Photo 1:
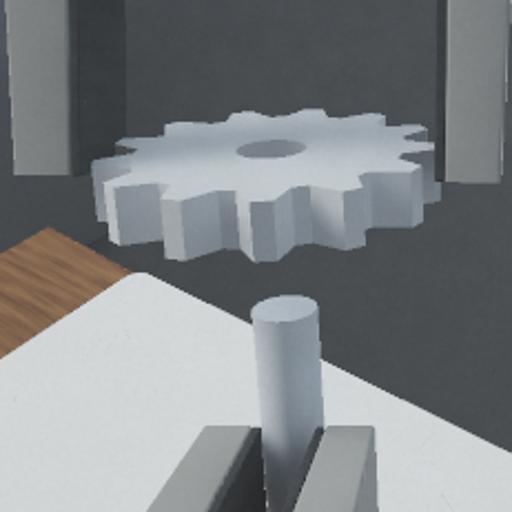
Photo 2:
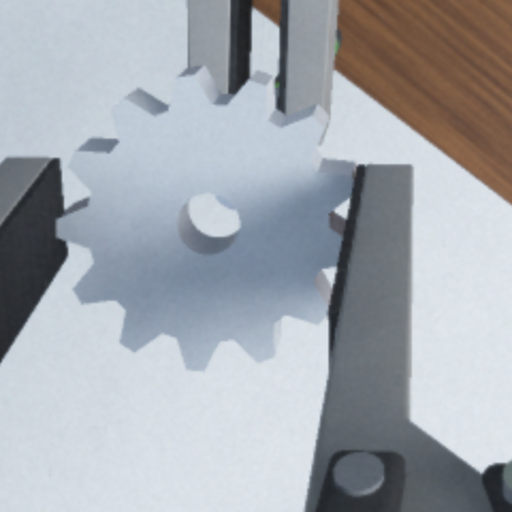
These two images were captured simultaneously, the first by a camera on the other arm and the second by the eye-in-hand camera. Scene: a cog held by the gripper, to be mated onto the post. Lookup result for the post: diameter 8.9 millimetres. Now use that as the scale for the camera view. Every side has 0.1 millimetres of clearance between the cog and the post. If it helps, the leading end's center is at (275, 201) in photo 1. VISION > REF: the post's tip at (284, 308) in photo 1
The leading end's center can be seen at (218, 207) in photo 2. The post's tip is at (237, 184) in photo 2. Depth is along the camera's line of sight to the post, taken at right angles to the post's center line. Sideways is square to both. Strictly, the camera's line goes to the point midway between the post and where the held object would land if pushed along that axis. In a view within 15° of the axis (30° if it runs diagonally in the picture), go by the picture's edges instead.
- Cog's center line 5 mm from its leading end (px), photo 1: (272, 165)
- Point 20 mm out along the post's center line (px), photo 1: (275, 169)
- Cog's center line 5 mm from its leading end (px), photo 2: (211, 218)
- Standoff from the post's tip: 16.0 mm
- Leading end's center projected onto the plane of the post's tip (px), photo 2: (237, 175)
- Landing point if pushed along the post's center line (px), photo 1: (282, 312)
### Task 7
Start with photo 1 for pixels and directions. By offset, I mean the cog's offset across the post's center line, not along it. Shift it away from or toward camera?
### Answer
Away
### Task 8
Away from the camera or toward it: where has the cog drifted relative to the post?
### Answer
Toward it
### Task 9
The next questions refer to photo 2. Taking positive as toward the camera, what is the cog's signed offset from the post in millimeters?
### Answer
+1.2 mm
